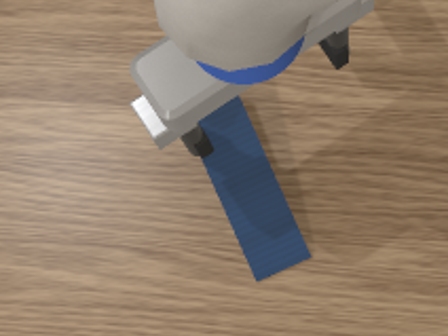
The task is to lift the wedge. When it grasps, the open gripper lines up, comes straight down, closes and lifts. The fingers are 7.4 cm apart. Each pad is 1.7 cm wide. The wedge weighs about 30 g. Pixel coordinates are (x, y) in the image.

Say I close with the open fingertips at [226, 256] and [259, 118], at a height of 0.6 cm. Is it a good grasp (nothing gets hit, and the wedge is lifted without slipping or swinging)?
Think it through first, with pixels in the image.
Way in: a finger hits the wedge at [241, 102].
Answer: No
